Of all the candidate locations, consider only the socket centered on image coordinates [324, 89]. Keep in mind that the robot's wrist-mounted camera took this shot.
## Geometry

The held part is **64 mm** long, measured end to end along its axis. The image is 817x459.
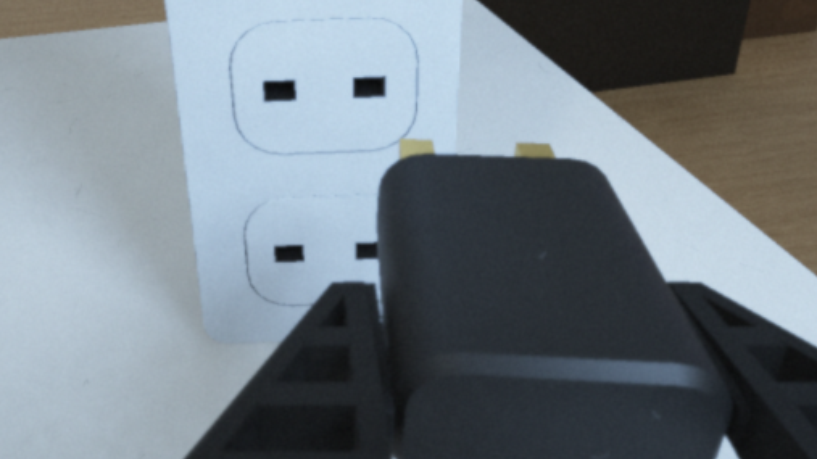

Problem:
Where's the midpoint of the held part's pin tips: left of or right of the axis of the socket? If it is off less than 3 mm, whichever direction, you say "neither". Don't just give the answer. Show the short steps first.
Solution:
Tip at [472, 148], socket at [324, 89]
Gap along the axis ≈ 39.8 mm
Pushed straight in, it lands at [436, 63]
Its miss has a component of 115.0 px right
Scale that way ≈ 4.13 px/mm
Offset = 115.0 / 4.13 = 27.8 mm
Final answer: right
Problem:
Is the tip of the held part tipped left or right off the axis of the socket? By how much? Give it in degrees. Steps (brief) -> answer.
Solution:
Tip at [472, 148]
50 mm back along its center line: [530, 346]
If it were straight, that would be at [556, 345]
The difference has a component of 25.4 px left
At about 7.75 px/mm, that's 25.4 / 7.75 = 3.3 mm
Its tail end leans asin(3.3 / 50) = 4° that way, so its tip points right
Final answer: right, 4 deg
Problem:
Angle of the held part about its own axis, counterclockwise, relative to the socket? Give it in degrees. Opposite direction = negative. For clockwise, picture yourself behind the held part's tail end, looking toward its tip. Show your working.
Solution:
Across its tip, its midline runs from [398, 145] to [547, 151]
Matched to the socket, that would run from [398, 148] to [547, 148]
So it's rolled about 3° clockwise
Final answer: -3
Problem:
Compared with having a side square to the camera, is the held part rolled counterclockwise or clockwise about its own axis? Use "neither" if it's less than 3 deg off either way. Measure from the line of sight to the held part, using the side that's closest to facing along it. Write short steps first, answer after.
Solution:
Across its tip, its midline runs from [398, 145] to [547, 151]
Square to the camera, that would run from [401, 166] to [546, 129]
So it's rolled about 19° clockwise
Final answer: clockwise
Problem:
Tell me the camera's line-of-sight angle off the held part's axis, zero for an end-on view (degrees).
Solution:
32 deg
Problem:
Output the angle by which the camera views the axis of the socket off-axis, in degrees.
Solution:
27 deg
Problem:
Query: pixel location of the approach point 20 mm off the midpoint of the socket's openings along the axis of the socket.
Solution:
[327, 129]
